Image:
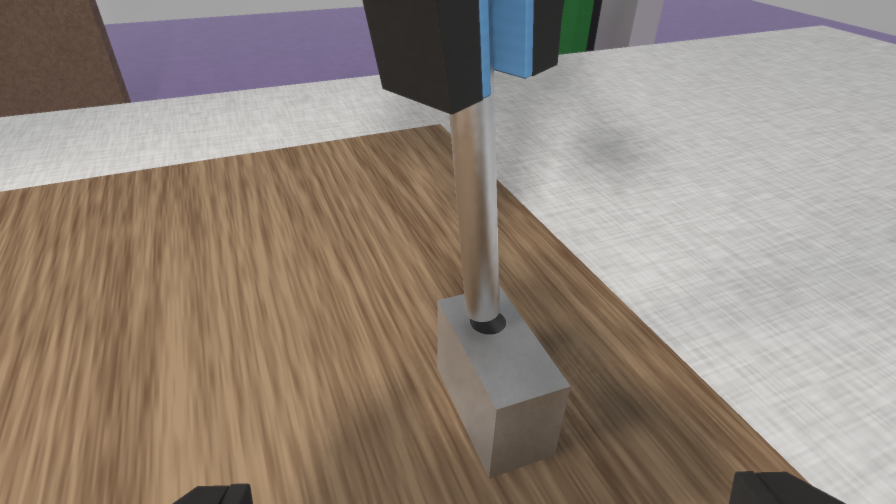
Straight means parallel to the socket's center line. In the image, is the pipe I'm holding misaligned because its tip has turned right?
Yes
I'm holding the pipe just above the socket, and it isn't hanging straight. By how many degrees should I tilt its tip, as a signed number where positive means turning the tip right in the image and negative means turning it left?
-5°
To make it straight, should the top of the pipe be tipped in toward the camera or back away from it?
It should be tipped 3 degrees back away from the camera.
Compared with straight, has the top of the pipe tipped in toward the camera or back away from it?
It has tipped 3 degrees in toward the camera.
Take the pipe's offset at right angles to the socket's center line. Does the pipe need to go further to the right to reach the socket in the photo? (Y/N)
Y
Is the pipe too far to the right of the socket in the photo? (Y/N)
N
